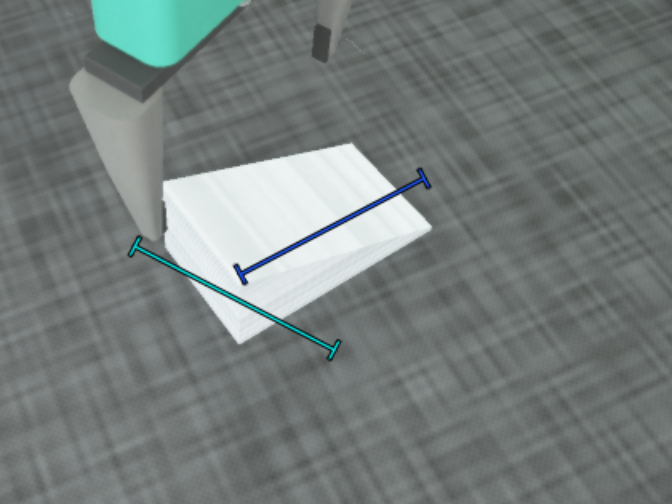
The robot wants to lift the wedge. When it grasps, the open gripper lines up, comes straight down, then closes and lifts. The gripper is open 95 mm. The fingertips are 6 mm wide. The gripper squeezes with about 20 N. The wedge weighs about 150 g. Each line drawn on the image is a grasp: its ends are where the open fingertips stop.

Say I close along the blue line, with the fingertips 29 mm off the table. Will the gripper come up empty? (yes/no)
yes
